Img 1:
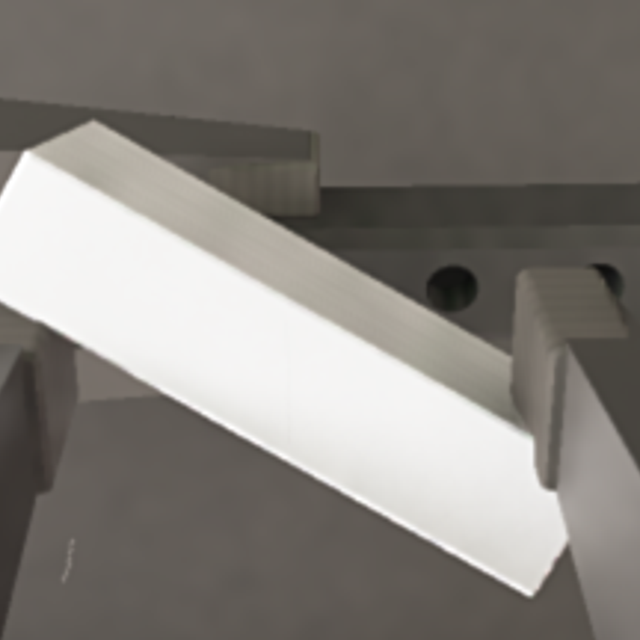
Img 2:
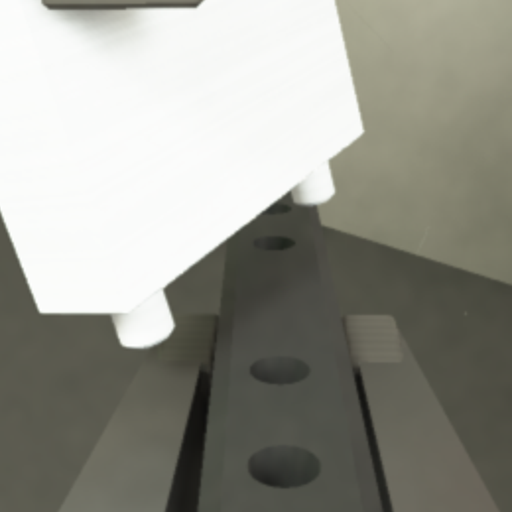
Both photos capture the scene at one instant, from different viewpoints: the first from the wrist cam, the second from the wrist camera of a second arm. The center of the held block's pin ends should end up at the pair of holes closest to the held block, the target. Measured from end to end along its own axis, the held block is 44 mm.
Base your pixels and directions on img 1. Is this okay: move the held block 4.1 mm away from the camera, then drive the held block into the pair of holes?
Not yet. Tilt the held block's back end 15° away from the camera, pivoting on its leading end. Roll it 31° counterclockwise, as seen from its back end. Then make that move, and guide it straight in.
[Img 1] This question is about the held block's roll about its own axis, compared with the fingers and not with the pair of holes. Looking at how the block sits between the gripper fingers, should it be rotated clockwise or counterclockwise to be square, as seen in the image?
Counterclockwise
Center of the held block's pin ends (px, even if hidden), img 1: [285, 278]
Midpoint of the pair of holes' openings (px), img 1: [286, 290]
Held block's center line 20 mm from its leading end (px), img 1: [284, 315]
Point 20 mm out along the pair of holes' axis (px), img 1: [286, 372]
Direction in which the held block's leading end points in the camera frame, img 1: [0.02, -0.14, 0.99]
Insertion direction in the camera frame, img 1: [0.02, -0.38, 0.92]
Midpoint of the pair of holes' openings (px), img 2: [276, 295]
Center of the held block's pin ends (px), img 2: [243, 258]
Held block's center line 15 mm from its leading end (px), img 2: [211, 146]
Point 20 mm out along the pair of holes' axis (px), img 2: [276, 142]
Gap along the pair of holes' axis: 5.1 mm
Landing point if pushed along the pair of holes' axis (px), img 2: [244, 295]
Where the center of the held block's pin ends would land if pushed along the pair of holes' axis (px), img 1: [285, 260]
